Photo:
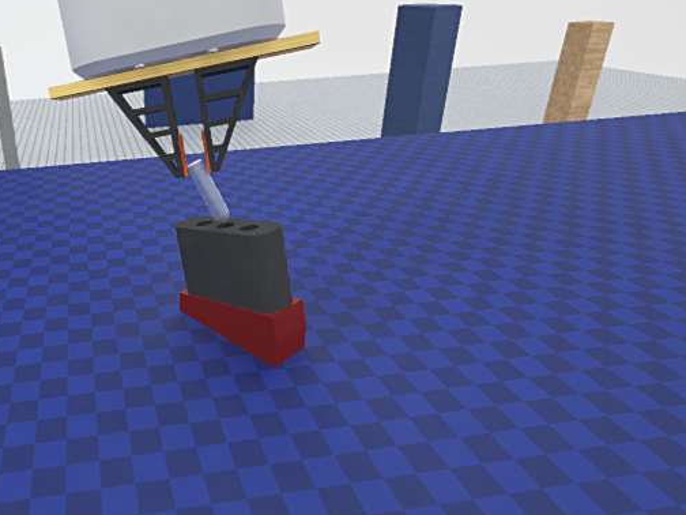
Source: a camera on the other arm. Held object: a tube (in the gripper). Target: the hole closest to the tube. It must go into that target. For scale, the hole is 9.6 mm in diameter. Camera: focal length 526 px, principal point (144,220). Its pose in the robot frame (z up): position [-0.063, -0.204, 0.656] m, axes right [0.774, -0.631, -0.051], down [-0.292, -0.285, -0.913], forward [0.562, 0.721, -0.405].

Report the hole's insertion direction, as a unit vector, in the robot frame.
[0.00, -0.23, -0.97]
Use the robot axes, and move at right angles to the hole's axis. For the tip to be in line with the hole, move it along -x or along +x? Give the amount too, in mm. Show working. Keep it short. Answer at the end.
Move right ≈ 0.1 mm, along [0.72, -0.68, 0.16]
Move farther from the camera ≈ 0.0 mm, along [0.70, 0.70, -0.17]
x: 0.1 × 0.72 + 0.0 × 0.7 = 0.1 mm
=> 0.1 mm +x
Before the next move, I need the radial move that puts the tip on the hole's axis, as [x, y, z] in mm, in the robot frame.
[0.1, -0.1, 0.0]
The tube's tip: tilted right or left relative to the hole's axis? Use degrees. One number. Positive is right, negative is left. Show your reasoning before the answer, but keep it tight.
Tip at (224,221)
30 mm back along its center line: (198,171)
If it were straight, that would be at (215,165)
The difference has a component of 17.7 px left
At about 1.96 px/mm, that's 17.7 / 1.96 = 9.0 mm
Its tail end leans asin(9.0 / 30) = 17° that way, so its tip points right
=> 17
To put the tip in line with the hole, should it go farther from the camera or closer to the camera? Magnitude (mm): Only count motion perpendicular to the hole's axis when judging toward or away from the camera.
Unclear from this view: probably between 8.0 mm closer and 3.0 mm farther. A closer look or another angle would help.
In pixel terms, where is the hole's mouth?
(225,225)
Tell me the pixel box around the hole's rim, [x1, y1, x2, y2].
[216, 222, 234, 228]
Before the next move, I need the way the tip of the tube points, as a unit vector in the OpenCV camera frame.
[0.48, 0.85, 0.19]
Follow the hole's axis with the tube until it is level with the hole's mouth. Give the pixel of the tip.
(225,225)
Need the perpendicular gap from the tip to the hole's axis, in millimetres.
0.1
